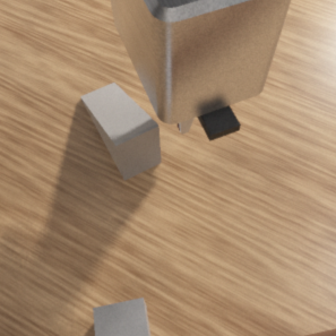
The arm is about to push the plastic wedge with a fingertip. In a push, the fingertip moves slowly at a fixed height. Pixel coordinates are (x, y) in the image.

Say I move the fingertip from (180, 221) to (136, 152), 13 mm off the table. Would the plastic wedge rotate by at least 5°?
No.
